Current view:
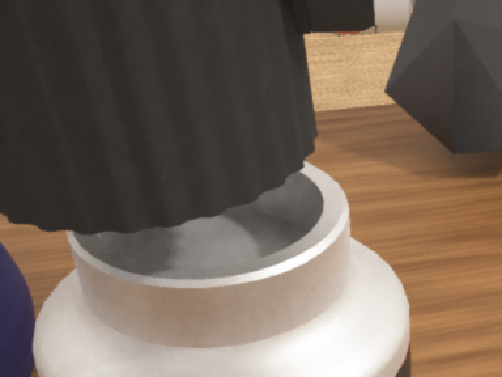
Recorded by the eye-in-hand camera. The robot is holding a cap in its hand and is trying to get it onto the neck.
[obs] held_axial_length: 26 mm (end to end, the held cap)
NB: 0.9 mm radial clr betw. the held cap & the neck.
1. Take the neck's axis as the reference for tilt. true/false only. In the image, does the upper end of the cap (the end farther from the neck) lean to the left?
true
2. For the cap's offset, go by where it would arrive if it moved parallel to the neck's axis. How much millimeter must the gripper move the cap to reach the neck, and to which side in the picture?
5.9 mm to the right
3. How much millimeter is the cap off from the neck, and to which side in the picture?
5.9 mm to the left
